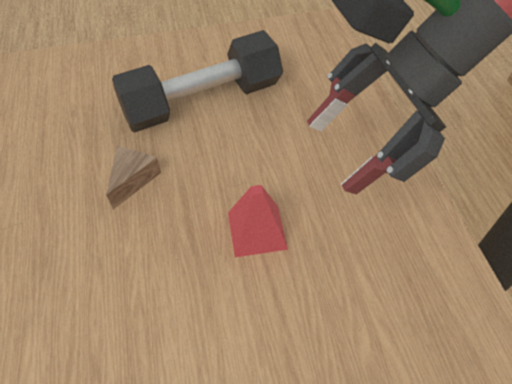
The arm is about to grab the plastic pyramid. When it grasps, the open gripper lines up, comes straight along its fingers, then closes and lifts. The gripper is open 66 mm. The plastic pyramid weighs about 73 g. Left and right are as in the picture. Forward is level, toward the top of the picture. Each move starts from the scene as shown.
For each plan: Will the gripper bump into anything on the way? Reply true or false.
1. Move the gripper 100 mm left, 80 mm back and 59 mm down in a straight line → true
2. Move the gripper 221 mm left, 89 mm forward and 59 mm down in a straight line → true
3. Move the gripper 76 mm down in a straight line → false
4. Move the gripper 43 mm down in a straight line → false
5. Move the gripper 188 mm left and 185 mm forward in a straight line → false
